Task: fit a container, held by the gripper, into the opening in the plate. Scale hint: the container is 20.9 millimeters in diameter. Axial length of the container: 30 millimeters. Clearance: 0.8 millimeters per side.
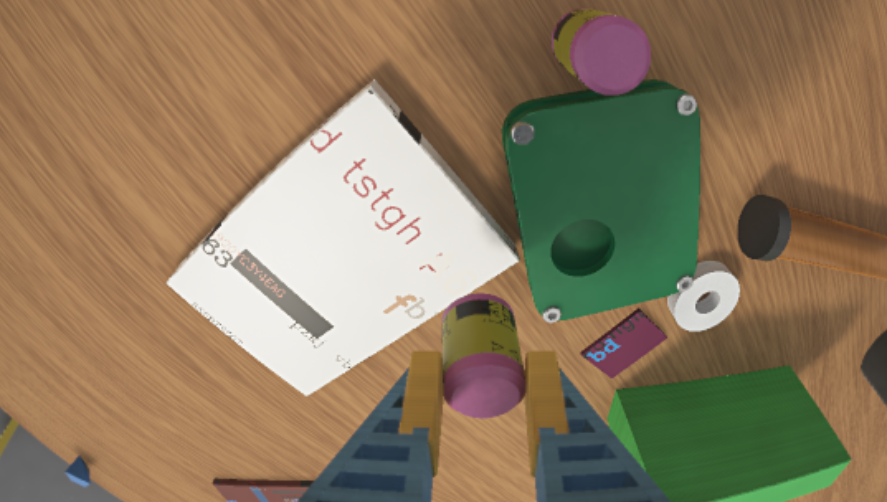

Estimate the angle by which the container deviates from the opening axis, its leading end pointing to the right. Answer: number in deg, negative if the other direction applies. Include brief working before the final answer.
Leading end at (477, 316)
30 mm back along its center line: (485, 397)
If it were straight, that would be at (487, 392)
The difference has a component of 3.5 px to the left
At about 4.02 px/mm, that's 3.5 / 4.02 = 0.9 mm
Its tail end leans asin(0.9 / 30) = 2° that way, so its leading end points to the right
Answer: 2
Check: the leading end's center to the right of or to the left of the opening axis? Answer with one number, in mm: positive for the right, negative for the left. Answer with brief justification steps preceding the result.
Leading end at (477, 316), opening at (583, 249)
Gap along the axis ≈ 24.6 mm
Pushed straight in, it lands at (472, 269)
Its miss has a component of 112.8 px to the left
Scale that way ≈ 3.01 px/mm
Offset = 112.8 / 3.01 = 37.5 mm
Answer: -37.5
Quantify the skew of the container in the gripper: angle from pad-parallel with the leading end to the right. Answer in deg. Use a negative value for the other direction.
-4
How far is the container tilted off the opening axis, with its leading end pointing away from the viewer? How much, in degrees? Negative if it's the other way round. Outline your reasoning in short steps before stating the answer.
Leading end at (477, 316)
30 mm back along its center line: (485, 397)
If it were straight, that would be at (487, 392)
The difference has a component of 4.5 px away from the viewer
At about 2.72 px/mm, that's 4.5 / 2.72 = 1.7 mm
Its tail end leans asin(1.7 / 30) = 3° that way, so its leading end points toward the viewer
Answer: -3
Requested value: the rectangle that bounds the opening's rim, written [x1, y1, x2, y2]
[550, 219, 614, 276]
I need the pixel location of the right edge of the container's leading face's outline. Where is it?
(505, 308)
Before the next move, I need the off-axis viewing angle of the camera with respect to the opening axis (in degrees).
35 degrees
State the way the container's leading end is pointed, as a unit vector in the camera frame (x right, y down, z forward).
[-0.07, -0.58, 0.81]
